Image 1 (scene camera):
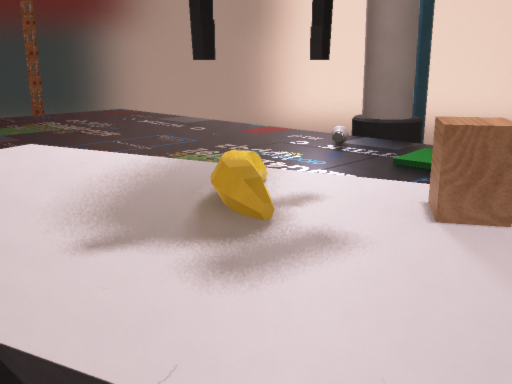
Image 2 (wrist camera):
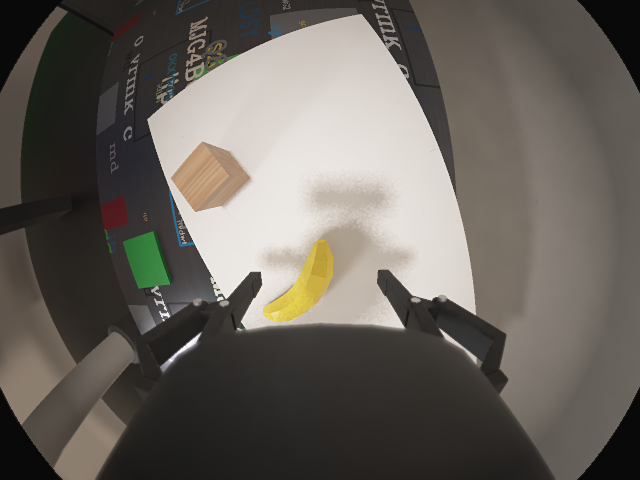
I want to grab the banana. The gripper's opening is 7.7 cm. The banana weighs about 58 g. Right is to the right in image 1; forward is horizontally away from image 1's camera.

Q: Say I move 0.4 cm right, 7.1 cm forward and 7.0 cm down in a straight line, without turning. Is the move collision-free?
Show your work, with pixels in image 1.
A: Path of the gripper's tip: (267, 59) to (269, 159)
Height above the table: 9.2 cm to 2.2 cm
After 9.2 cm, a finger hits the banana at (222, 158).
Answer: No.
